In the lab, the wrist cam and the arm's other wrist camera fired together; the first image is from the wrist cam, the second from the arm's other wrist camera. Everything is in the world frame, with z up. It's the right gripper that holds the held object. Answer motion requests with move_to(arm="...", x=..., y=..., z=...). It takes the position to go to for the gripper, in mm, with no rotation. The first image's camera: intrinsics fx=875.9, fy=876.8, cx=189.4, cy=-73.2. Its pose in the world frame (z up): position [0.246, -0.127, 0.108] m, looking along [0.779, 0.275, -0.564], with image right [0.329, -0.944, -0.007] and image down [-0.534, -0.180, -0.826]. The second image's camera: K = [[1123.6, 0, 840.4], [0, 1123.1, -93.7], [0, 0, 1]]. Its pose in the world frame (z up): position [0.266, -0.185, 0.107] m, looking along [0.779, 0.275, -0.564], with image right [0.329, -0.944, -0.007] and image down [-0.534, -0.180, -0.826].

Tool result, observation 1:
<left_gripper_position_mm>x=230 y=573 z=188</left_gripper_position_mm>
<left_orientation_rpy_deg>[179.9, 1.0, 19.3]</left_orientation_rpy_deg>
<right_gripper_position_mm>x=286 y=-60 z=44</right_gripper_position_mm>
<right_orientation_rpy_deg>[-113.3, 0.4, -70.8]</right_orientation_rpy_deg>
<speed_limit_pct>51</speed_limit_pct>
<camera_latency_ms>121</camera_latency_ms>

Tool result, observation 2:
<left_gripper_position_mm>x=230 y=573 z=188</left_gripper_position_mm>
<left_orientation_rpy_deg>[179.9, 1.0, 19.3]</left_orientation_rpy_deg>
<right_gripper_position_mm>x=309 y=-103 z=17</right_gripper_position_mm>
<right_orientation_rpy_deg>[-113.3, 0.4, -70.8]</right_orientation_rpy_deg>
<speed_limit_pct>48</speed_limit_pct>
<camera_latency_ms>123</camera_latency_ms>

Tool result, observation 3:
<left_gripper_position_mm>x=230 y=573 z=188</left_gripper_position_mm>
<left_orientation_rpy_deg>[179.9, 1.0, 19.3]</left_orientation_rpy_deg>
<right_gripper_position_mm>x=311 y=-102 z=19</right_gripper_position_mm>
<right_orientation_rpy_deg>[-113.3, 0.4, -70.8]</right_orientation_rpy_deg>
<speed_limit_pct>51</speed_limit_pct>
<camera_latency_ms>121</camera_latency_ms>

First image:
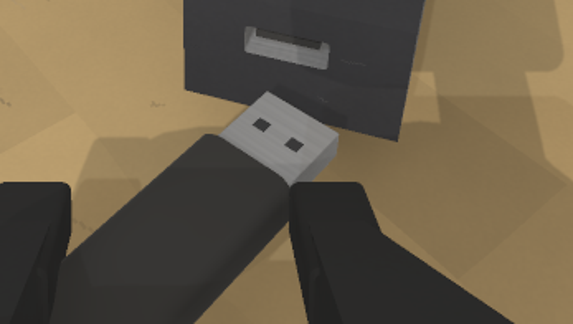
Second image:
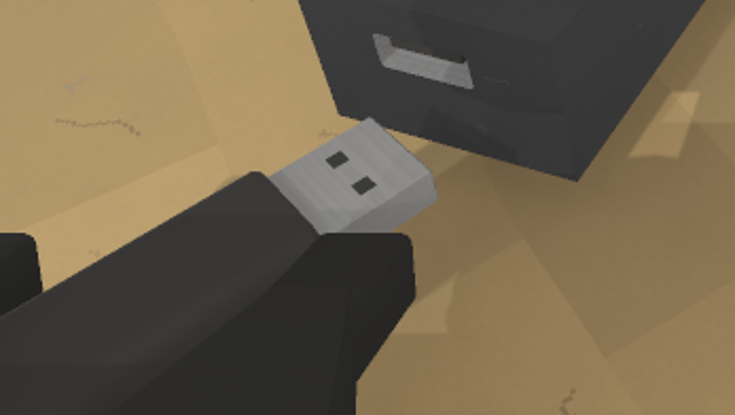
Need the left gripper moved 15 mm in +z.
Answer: move_to(arm="left", x=230, y=573, z=203)
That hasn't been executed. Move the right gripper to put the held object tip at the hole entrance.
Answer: move_to(arm="right", x=322, y=-97, z=22)
